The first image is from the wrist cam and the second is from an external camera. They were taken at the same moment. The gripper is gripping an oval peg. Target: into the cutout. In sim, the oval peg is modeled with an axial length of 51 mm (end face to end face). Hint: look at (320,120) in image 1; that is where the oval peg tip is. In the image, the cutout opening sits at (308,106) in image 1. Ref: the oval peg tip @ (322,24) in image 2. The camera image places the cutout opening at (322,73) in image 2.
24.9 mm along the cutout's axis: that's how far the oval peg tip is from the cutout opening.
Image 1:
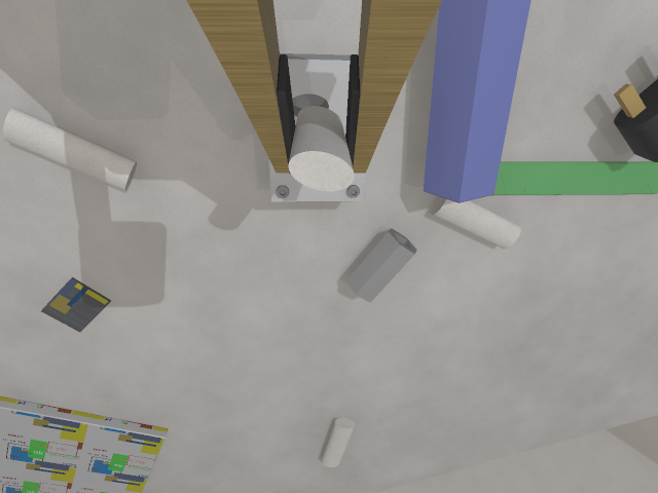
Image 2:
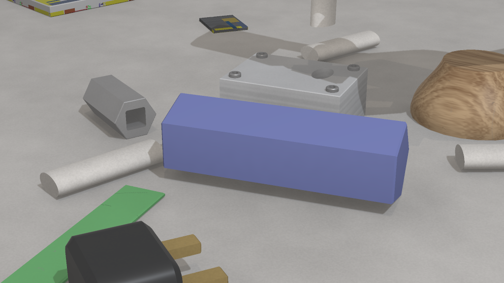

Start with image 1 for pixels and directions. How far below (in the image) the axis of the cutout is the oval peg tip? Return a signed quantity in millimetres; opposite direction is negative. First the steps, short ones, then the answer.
Tip at (320,120), cutout at (308,106)
Gap along the axis ≈ 24.9 mm
Pushed straight in, it lands at (316,106)
Its miss has a component of 0.3 px up in the image
Scale that way ≈ 2.59 px/mm
Offset = 0.3 / 2.59 = 0.1 mm
=> -0.1
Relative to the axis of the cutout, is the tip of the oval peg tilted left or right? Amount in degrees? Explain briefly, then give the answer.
Tip at (320,120)
50 mm back along its center line: (321,170)
If it were straight, that would be at (333,170)
The difference has a component of 11.8 px left
At about 4.21 px/mm, that's 11.8 / 4.21 = 2.8 mm
Its rear end leans asin(2.8 / 50) = 3° that way, so its tip points right
=> Right, 3°
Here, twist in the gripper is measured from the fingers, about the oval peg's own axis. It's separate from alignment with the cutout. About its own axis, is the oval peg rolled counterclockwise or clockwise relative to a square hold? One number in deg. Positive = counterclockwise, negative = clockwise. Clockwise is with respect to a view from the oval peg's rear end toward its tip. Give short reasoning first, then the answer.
Across its tip, its midline runs from (298,114) to (341,126)
Square in the fingers, that would run from (297,120) to (342,120)
So it's rolled about 15° clockwise
=> -15
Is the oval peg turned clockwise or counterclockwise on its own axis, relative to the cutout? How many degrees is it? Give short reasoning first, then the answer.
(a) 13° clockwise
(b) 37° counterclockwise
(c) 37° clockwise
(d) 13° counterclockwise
Across its tip, its midline runs from (298,114) to (341,126)
Matched to the cutout, that would run from (297,120) to (342,121)
So it's rolled about 13° clockwise
=> a
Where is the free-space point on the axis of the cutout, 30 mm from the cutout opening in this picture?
(312,124)
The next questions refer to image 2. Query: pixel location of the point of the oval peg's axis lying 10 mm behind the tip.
(323,2)
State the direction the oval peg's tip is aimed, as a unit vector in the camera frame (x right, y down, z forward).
[-0.02, 0.93, 0.36]
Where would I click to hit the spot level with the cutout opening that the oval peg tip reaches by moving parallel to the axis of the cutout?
(321,75)
